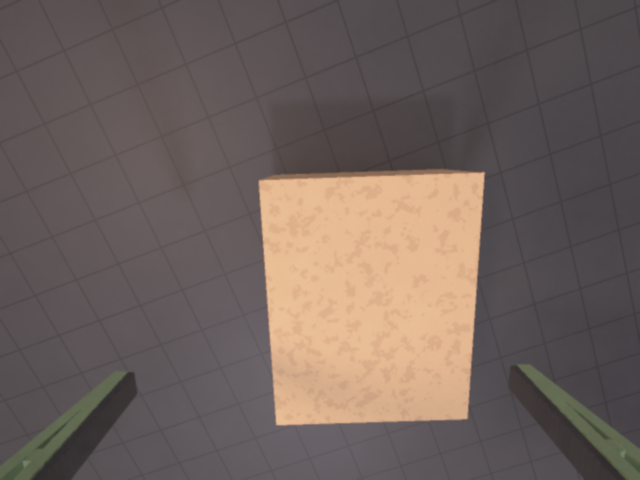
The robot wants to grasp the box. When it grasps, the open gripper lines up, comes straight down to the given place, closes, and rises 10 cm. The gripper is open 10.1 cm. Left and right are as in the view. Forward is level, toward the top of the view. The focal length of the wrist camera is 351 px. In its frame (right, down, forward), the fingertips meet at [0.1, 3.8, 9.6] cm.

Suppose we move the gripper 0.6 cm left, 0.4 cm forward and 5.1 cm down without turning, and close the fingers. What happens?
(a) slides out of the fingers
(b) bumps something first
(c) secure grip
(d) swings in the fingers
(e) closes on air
b

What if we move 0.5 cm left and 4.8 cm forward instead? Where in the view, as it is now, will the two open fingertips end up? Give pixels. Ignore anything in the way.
[91, 207] and [510, 200]

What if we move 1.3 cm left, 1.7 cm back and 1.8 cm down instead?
[131, 393] and [434, 388]
